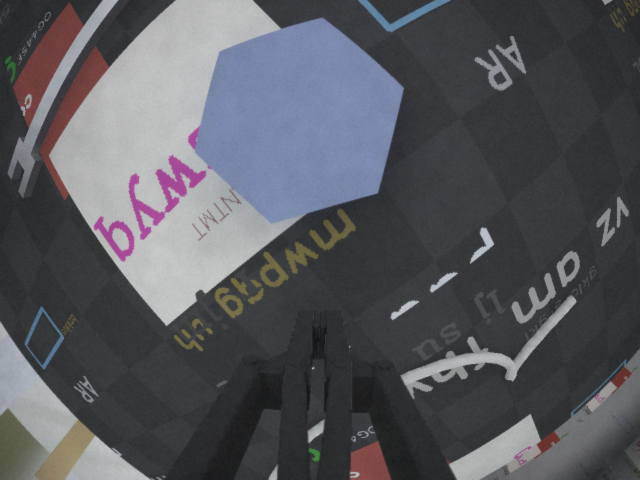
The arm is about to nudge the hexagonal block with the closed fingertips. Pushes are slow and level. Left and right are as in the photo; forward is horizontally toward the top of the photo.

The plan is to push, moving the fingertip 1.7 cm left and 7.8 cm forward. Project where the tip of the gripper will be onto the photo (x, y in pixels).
(278, 159)

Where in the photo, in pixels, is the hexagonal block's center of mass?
(297, 118)

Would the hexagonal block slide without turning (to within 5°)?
No

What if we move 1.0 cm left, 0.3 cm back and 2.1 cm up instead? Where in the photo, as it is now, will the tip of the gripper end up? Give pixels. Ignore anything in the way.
(293, 358)
